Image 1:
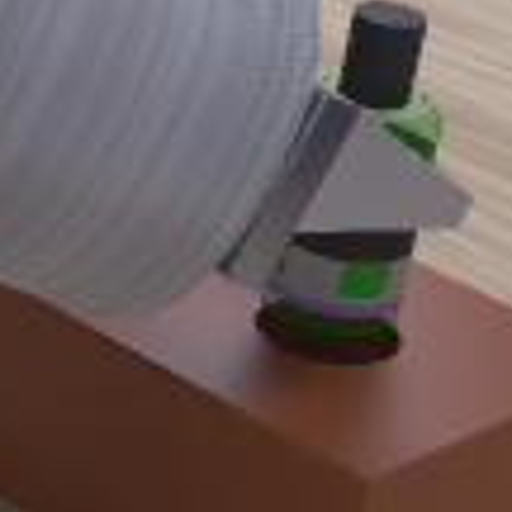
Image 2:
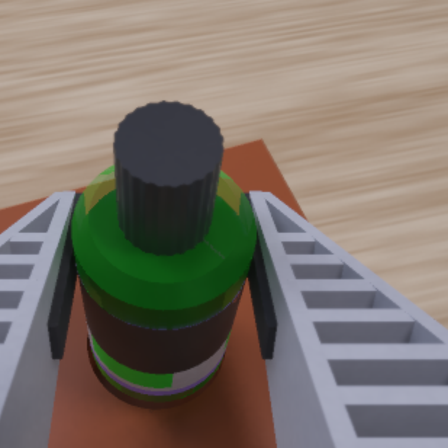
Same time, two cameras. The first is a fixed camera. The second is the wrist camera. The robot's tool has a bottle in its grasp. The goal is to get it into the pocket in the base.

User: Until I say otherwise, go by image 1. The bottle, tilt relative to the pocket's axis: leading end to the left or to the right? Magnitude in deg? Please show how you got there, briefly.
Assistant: Leading end at [325, 316]
30 mm back along its center line: [367, 125]
If it were straight, that would be at [364, 123]
The difference has a component of 2.9 px to the right
At about 7.25 px/mm, that's 2.9 / 7.25 = 0.4 mm
Its top leans asin(0.4 / 30) = 1° that way, so its leading end points to the left
So: Left, 1°

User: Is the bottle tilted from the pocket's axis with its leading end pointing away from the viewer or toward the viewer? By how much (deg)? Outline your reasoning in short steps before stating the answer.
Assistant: If it were straight, the bottle would be seen about 65° from end-on
It's seen about 64° from end-on
Its top leans 65 - 64 = 1° toward the viewer, so its leading end points away from the viewer
So: Away, 1°

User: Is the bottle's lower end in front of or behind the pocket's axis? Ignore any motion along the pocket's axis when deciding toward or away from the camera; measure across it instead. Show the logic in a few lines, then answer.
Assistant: Image 1: leading end at [325, 316], pocket at [328, 330]
Image 2: leading end at [158, 339], pocket at [156, 339]
Let g be the gap along the axis, d the offset away from image 1's camera, and s the offset to the right in image 1
s ≈ -0.7 mm
In image 1 it looks 2.0 mm out along the axis: 0.91 g + 0.42 d = 2.0
In image 2 it looks 0.2 mm across the axis (right is positive): -0.8 d + 0.61 s = 0.2
Solving: g = 2.6 mm, d = -0.8 mm
So: In front
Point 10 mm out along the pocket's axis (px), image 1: [340, 268]
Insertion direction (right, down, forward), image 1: [-0.10, 0.86, 0.51]
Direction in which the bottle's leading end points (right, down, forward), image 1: [-0.11, 0.84, 0.53]
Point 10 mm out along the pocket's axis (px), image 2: [156, 312]
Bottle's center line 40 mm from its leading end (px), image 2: [166, 183]
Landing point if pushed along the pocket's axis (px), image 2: [158, 346]
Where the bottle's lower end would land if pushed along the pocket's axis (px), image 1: [322, 331]

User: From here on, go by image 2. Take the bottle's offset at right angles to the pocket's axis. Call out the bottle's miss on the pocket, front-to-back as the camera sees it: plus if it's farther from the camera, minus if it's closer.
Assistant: -1.1 mm

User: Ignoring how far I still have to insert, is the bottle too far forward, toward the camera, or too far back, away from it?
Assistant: It's too far forward.
